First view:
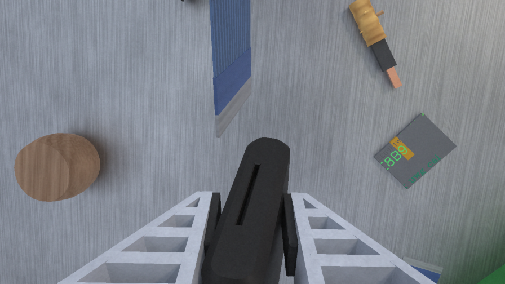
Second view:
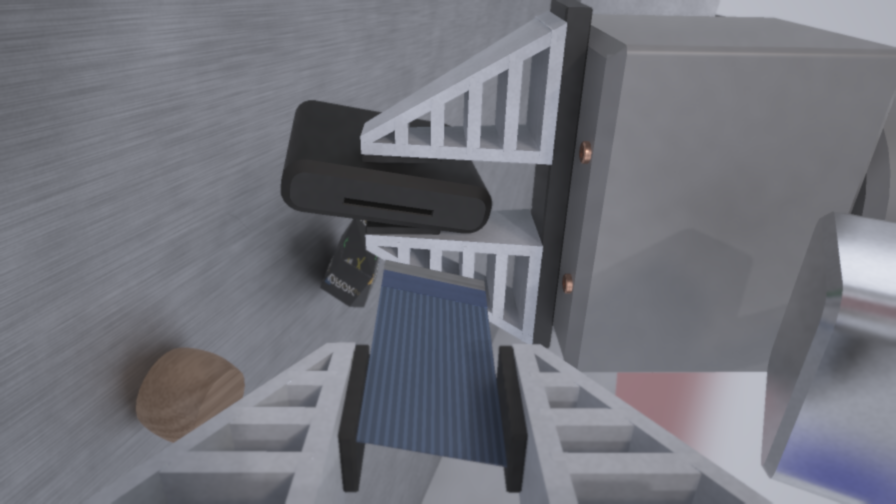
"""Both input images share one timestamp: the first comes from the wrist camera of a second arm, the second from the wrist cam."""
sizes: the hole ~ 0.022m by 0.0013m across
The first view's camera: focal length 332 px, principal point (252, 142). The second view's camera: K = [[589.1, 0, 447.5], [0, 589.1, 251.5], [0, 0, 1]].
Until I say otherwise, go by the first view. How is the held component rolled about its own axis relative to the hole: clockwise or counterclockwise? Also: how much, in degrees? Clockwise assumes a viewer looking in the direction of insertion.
Clockwise, 1 deg
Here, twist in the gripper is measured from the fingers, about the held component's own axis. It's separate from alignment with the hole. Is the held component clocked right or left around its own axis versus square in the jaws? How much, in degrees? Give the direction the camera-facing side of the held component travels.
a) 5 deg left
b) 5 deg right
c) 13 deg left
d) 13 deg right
c
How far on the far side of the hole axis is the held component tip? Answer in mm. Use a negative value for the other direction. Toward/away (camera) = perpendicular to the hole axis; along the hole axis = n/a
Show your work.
The first view: leading end at (236, 112), hole at (249, 190)
The second view: leading end at (435, 271), hole at (388, 207)
Let g be the gap along the axis, d the offset away from the first view's camera, and s the offset to the right in the first view
s ≈ -2.1 mm
In the first view it looks 14.7 mm out along the axis: 0.7 g + 0.71 d + 0.01 s = 14.7
In the second view it looks 7.2 mm across the axis (right is positive): -1.0 d + 0.07 s = 7.2
Solving: g = 28.5 mm, d = -7.3 mm
Answer: -7.3
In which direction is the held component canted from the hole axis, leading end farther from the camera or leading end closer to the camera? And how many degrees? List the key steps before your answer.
Leading end at (236, 112)
10 mm back along its center line: (234, 59)
If it were straight, that would be at (233, 62)
The difference has a component of 3.4 px farther from the camera
At about 2.33 px/mm, that's 3.4 / 2.33 = 1.5 mm
Its back end leans asin(1.5 / 10) = 9° that way, so its leading end points closer to the camera
Answer: Closer, 9 deg
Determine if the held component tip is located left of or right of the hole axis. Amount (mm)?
Left, 2.1 mm
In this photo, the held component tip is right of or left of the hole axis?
Left
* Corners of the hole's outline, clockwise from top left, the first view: (255, 163), (259, 163), (241, 224), (235, 223)
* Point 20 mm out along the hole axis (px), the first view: (246, 126)
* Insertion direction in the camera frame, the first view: [0.02, 0.80, 0.60]
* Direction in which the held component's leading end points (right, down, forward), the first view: [0.00, 0.88, 0.48]
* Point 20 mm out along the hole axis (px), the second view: (395, 246)
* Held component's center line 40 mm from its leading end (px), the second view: (433, 407)
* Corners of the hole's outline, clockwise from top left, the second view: (344, 198), (432, 211), (431, 215), (343, 203)
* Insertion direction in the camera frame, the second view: [-0.16, -0.50, 0.85]
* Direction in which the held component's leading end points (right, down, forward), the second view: [-0.01, -0.48, 0.88]
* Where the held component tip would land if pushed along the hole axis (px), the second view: (418, 212)
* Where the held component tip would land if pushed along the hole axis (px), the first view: (241, 213)
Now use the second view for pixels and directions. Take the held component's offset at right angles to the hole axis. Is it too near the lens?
No
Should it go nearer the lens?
Yes
